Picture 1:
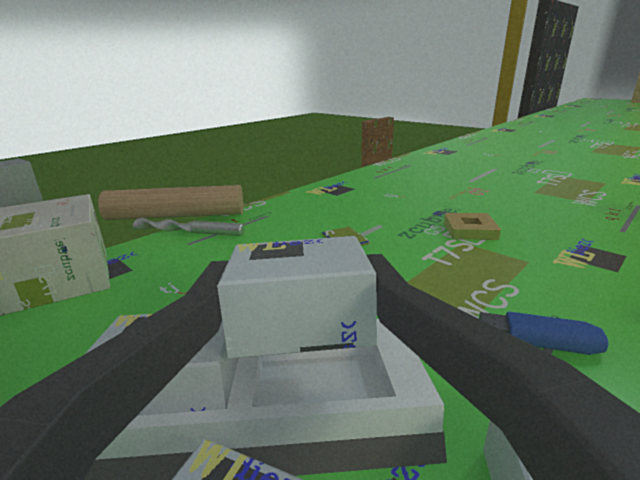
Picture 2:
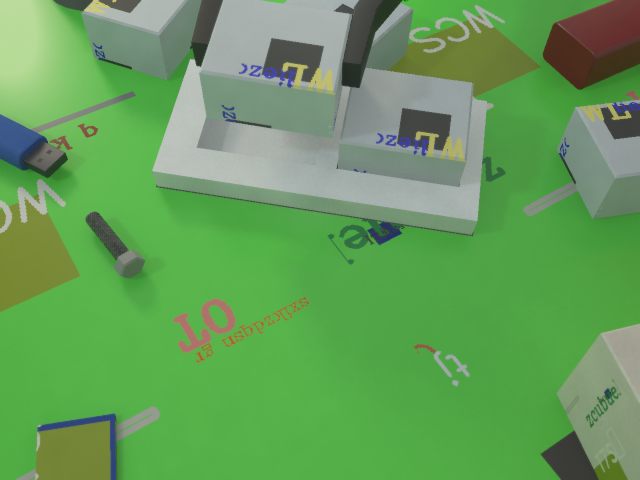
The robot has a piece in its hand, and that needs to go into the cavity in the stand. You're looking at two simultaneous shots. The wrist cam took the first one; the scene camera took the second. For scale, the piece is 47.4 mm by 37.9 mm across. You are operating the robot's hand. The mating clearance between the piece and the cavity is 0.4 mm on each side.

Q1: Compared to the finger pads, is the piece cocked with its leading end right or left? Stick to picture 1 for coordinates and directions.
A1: Right
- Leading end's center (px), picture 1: (302, 324)
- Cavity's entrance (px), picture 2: (266, 117)
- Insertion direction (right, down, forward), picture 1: [0.03, 0.96, 0.29]
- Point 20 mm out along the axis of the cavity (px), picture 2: (263, 85)
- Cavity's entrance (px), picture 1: (320, 366)
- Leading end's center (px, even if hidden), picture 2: (279, 90)
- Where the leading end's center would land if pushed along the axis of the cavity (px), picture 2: (281, 120)
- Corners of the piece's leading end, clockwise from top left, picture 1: (245, 306), (356, 297), (373, 346), (231, 358)
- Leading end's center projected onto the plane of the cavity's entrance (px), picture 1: (304, 367)
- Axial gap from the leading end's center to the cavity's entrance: 18.5 mm
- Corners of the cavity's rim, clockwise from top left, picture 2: (219, 73), (332, 89), (316, 165), (196, 147)
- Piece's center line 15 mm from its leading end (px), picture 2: (278, 63)
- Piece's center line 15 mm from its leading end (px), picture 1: (299, 286)
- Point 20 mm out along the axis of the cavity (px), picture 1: (319, 319)
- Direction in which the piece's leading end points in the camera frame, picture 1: [0.06, 0.95, 0.30]
